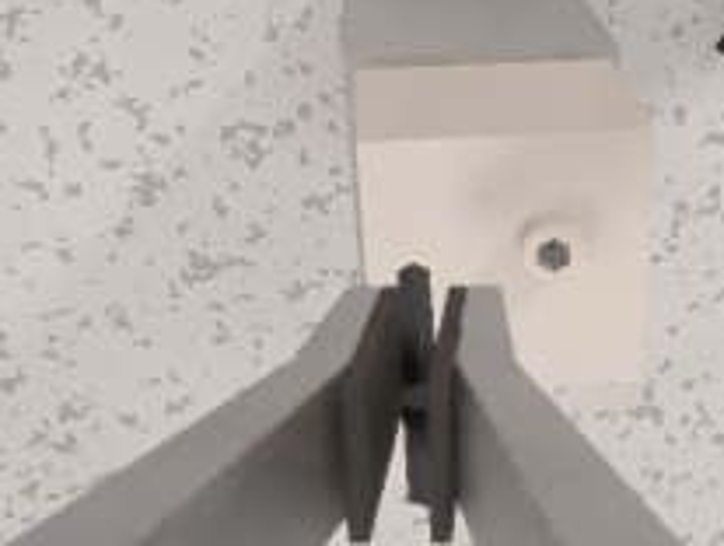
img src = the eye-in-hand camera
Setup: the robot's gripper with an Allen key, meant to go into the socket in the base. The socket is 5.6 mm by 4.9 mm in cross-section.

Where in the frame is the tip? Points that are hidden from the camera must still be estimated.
(413, 277)

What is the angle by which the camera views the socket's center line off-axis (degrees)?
28

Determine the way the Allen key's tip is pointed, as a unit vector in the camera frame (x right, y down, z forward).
[-0.11, -0.51, 0.85]

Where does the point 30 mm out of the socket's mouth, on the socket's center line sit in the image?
(592, 364)

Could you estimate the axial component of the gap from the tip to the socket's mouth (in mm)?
7.8

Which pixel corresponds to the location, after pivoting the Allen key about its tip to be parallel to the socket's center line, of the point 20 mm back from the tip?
(422, 352)

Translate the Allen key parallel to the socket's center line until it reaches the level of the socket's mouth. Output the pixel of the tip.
(410, 251)

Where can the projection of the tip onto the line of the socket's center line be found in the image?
(562, 280)

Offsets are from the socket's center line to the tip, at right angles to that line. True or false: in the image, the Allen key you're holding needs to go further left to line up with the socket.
False

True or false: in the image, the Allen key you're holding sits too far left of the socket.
True

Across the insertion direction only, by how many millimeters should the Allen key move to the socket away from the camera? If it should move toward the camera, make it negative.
+5.7 mm

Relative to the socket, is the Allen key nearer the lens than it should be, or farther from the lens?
Nearer

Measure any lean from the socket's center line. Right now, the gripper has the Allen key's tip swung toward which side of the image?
Right

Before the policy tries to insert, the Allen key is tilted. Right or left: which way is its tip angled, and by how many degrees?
Right, 2 degrees

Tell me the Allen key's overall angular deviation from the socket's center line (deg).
2
